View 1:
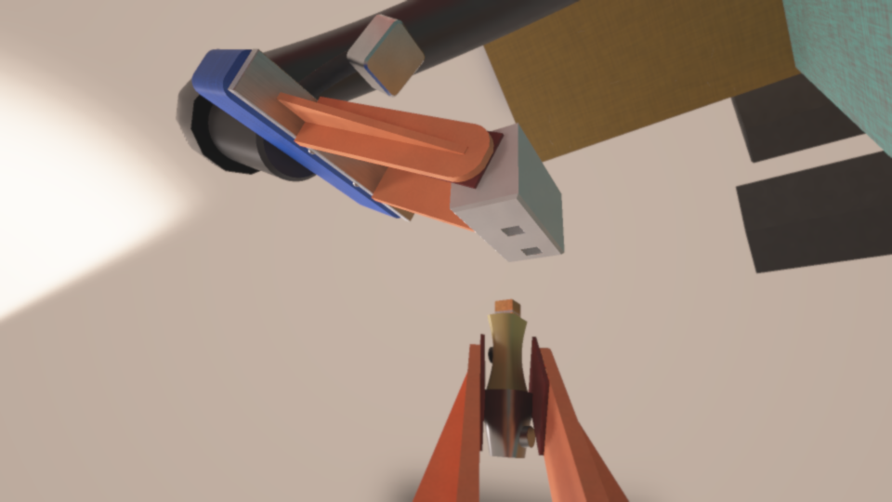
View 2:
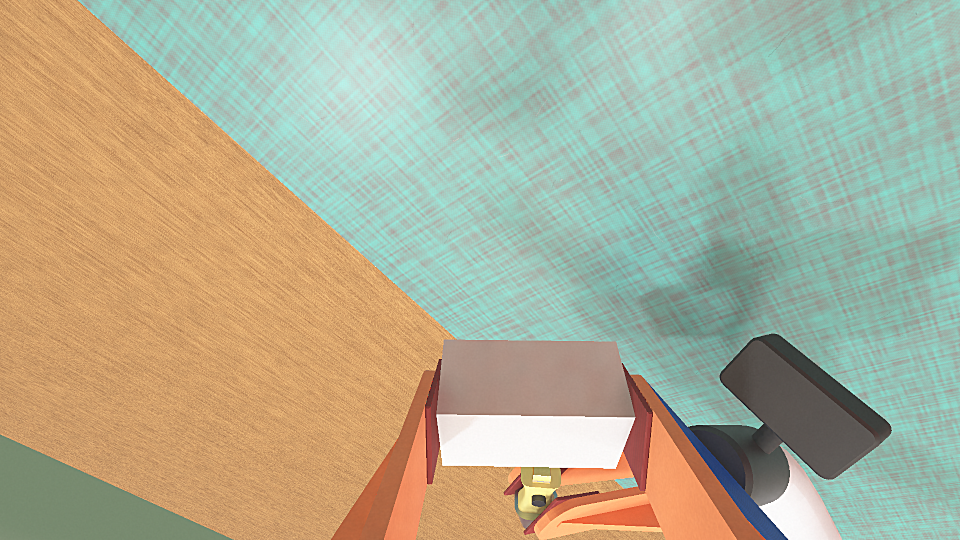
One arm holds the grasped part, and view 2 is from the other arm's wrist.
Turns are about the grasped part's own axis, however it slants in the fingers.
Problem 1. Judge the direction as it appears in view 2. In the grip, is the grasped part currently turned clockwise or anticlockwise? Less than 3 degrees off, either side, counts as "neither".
Clockwise
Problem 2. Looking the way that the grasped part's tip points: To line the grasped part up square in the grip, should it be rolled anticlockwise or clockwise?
Clockwise
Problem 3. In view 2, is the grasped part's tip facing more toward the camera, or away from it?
Toward
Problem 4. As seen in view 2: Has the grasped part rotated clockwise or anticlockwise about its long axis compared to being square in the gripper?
Clockwise
